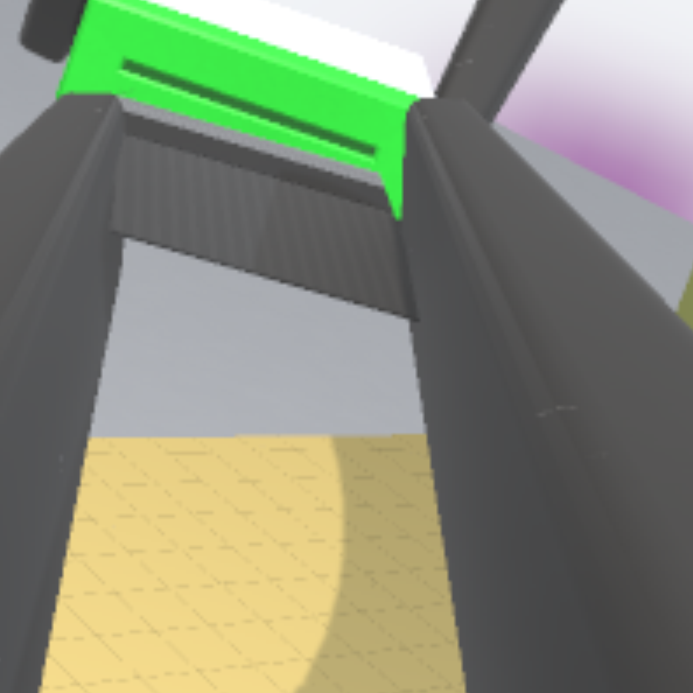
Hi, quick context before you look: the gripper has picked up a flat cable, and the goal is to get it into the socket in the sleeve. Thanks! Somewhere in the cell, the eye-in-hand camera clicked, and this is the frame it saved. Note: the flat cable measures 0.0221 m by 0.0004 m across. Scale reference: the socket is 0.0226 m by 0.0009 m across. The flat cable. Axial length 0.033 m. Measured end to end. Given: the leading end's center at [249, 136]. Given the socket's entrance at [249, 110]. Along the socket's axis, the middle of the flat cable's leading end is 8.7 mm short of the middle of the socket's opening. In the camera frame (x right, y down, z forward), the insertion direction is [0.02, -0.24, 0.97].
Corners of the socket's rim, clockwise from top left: [125, 61], [374, 148], [371, 158], [122, 70]
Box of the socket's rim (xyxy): [122, 61, 374, 158]
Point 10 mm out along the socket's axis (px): [247, 140]
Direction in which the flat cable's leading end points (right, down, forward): [-0.04, -0.27, 0.96]
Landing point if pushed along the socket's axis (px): [250, 110]
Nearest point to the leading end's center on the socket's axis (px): [247, 136]
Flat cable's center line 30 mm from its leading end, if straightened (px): [243, 252]

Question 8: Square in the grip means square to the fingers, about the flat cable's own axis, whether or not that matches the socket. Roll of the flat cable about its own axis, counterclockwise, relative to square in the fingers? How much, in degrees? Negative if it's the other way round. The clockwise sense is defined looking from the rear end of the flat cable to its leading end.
-17

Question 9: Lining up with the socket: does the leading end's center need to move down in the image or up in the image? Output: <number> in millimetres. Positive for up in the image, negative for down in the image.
0.0

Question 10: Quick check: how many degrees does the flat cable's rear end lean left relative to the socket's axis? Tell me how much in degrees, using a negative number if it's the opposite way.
-4

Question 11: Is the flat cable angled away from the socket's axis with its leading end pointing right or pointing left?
Left

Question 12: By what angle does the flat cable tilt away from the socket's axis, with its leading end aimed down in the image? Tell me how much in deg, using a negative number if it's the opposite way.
-2

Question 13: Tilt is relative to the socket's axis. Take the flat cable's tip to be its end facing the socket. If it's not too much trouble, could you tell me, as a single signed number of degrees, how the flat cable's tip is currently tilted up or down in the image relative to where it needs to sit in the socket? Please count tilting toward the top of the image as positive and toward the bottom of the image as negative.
+2°

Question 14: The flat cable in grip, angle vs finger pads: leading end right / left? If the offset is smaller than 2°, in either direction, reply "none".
Left
